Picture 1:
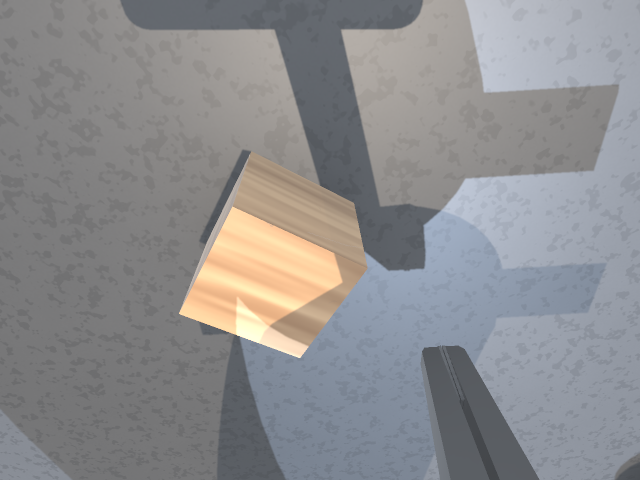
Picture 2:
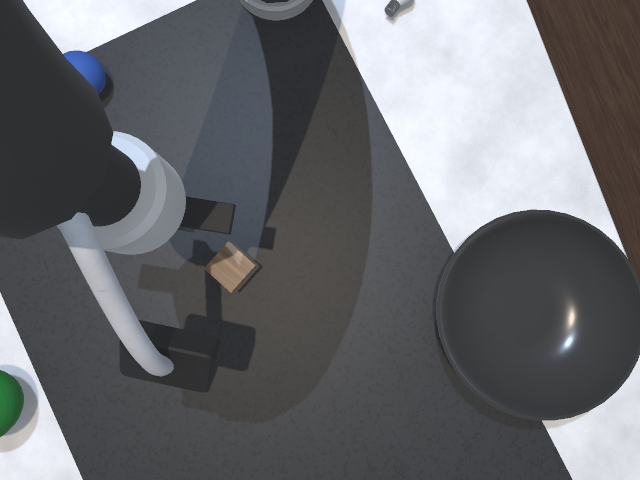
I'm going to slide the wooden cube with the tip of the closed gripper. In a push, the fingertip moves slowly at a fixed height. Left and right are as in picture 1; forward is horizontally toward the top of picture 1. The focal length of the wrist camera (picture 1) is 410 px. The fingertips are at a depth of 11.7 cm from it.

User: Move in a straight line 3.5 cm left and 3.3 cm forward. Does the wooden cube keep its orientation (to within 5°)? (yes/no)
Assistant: no

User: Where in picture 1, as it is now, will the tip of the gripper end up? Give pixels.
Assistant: [316, 258]

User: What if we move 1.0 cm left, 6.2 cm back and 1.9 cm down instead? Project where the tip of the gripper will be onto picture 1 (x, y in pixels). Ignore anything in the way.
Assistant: [378, 423]
